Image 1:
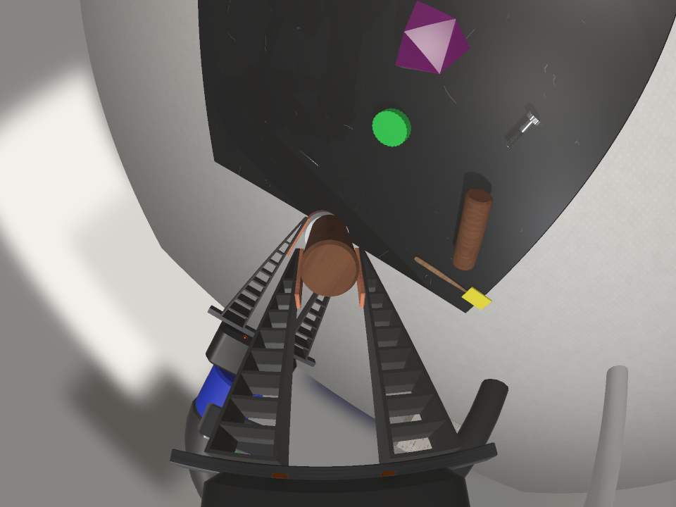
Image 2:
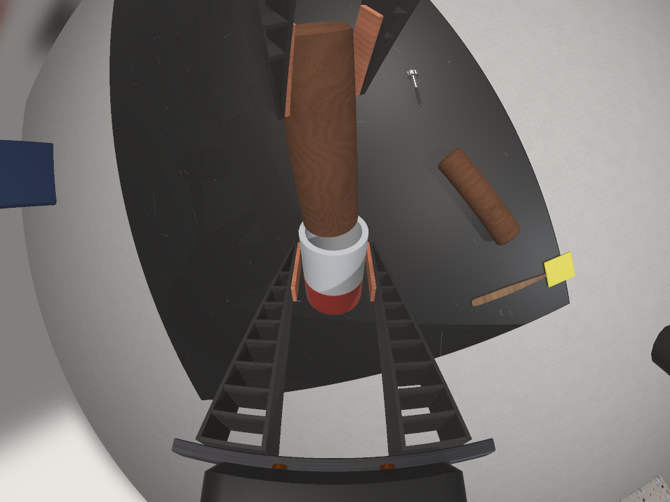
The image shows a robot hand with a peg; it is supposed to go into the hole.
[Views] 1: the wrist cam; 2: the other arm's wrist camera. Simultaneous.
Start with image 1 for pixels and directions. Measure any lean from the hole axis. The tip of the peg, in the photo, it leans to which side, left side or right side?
right
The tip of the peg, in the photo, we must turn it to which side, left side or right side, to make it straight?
left
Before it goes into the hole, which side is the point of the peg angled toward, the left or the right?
It's angled toward the right.
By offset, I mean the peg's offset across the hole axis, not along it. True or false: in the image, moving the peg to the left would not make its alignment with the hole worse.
True
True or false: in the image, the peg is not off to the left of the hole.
True
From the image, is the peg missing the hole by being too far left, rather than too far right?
No
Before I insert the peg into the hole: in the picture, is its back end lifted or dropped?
Dropped
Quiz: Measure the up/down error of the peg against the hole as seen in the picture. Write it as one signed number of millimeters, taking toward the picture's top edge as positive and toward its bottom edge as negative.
+5.5 mm
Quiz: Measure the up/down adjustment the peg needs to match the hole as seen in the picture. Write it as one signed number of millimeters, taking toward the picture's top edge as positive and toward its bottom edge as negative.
-5.5 mm
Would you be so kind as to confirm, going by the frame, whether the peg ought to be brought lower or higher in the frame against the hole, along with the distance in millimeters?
Lower, 5.5 mm
